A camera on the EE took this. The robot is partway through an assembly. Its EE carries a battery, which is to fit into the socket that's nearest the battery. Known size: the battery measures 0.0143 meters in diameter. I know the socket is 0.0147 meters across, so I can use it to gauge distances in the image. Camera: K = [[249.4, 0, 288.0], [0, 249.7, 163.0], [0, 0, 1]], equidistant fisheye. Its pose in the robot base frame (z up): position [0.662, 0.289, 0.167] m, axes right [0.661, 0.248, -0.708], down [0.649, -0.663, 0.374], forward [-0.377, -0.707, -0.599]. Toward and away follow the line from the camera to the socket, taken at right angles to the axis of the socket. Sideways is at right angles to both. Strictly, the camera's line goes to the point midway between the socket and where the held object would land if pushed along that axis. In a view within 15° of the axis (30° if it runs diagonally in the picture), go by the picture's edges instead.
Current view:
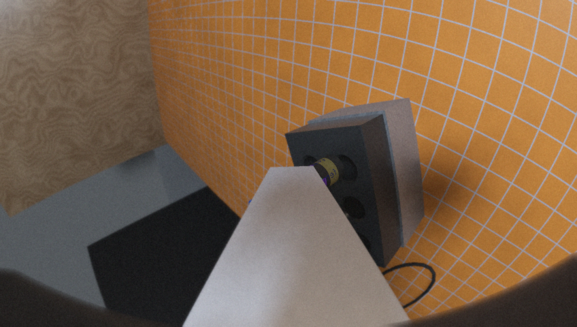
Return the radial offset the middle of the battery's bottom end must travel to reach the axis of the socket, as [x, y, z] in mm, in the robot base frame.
[4.1, -1.2, 0.0]
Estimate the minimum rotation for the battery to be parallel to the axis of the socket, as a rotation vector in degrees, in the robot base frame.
[-7, 3, 0]
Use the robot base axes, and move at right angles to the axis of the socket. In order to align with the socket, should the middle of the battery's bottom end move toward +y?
no
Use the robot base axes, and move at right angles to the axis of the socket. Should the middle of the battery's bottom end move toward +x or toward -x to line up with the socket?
+x
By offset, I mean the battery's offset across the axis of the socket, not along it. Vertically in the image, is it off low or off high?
High
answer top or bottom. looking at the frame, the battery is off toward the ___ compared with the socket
top
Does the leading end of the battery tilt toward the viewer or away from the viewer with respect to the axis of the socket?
toward
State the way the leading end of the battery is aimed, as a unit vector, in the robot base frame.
[0.05, 0.12, -0.99]
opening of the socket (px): (344, 169)
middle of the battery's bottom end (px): (334, 166)
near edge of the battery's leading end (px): (341, 161)
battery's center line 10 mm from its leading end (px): (321, 174)
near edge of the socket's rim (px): (352, 163)
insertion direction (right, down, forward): [0.71, -0.37, 0.60]
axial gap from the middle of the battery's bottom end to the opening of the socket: 4.4 mm
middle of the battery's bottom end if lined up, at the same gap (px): (339, 172)
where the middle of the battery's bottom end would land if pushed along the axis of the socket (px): (339, 163)
